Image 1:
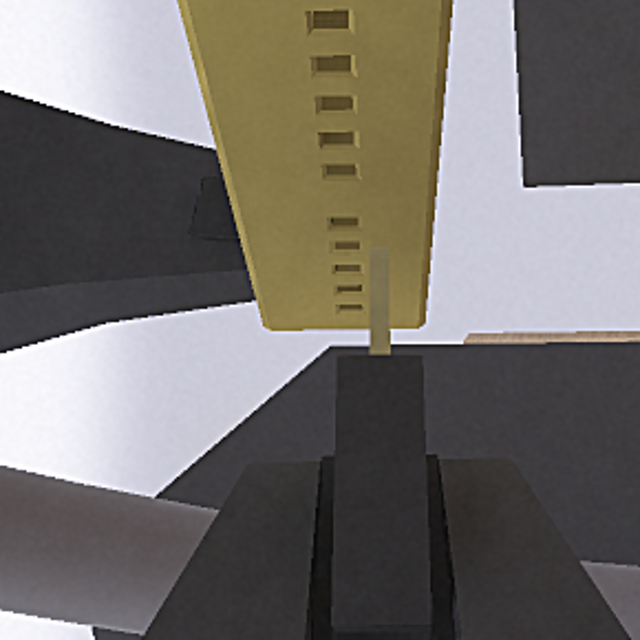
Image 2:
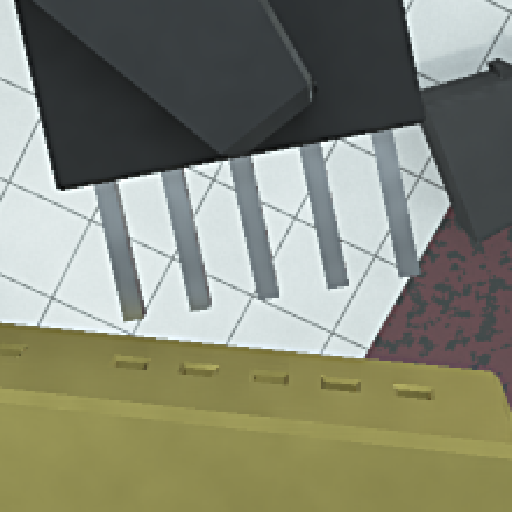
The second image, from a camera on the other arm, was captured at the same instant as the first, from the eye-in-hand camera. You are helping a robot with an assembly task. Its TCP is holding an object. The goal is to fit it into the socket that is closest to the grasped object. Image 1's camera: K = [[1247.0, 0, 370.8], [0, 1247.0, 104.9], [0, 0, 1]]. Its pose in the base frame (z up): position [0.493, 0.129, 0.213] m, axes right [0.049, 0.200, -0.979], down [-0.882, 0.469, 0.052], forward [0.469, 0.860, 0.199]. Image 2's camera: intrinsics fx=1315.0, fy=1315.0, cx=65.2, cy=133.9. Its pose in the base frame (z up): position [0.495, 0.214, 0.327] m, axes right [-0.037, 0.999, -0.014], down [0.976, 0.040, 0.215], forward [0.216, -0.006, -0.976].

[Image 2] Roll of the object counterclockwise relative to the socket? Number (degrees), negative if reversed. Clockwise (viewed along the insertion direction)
0
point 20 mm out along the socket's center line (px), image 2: (286, 101)
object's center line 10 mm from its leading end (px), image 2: (241, 164)
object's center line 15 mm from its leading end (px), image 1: (381, 492)

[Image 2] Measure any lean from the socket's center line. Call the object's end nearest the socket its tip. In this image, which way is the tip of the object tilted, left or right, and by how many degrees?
Right, 15 degrees

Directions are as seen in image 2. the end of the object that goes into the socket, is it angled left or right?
right
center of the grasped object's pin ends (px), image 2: (269, 296)

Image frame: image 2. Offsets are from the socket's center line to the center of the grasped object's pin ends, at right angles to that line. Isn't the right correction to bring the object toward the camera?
Yes

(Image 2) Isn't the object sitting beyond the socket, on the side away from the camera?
Yes
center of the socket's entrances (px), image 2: (268, 376)
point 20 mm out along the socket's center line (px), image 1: (348, 507)
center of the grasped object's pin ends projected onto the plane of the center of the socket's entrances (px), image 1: (379, 267)
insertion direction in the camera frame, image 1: [-0.01, -0.88, 0.48]
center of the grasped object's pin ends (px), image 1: (380, 325)

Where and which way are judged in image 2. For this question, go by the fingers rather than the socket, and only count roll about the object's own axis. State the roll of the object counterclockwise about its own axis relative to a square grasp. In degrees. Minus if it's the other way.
0
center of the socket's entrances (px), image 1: (348, 270)
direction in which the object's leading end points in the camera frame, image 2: [0.22, 0.97, 0.11]
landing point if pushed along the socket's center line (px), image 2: (264, 364)

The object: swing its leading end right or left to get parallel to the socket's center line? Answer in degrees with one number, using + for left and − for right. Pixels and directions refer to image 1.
+1
